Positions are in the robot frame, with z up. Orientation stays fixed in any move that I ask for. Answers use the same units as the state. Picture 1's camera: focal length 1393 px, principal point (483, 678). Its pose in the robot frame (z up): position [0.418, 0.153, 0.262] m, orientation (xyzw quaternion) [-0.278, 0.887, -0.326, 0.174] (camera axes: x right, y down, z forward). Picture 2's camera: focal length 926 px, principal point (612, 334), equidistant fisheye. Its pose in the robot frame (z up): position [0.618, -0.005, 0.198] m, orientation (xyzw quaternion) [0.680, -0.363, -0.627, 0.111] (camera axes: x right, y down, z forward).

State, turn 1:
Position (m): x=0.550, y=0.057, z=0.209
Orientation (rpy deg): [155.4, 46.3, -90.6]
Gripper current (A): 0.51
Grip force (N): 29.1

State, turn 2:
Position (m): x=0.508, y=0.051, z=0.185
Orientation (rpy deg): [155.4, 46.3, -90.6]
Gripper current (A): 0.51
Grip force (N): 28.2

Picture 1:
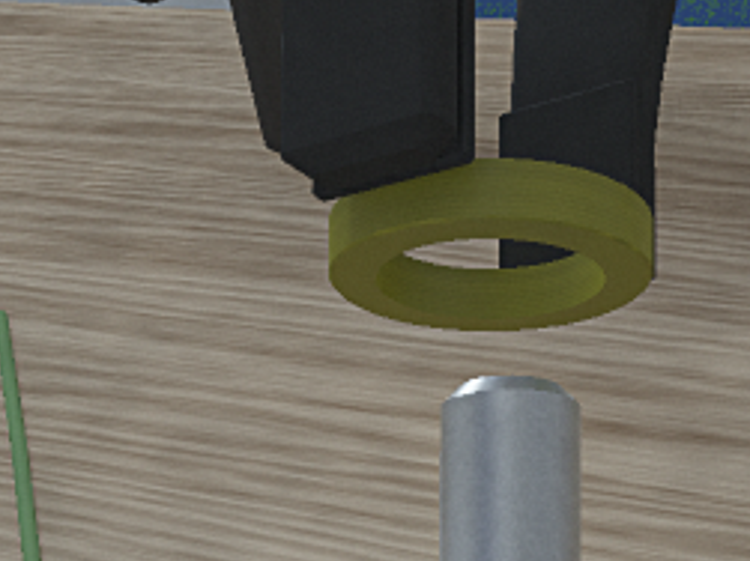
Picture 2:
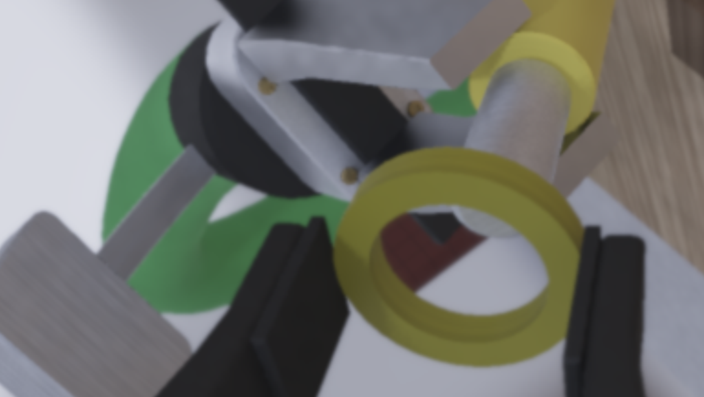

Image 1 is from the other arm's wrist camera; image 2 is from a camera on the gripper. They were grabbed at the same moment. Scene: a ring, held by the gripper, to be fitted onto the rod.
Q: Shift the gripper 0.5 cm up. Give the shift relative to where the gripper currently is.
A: x=0.000, y=0.000, z=0.005
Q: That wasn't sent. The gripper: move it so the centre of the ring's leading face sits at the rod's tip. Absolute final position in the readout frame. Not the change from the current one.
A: x=0.502, y=0.057, z=0.177
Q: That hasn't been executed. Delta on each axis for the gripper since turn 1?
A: x=-0.042, y=-0.006, z=-0.024
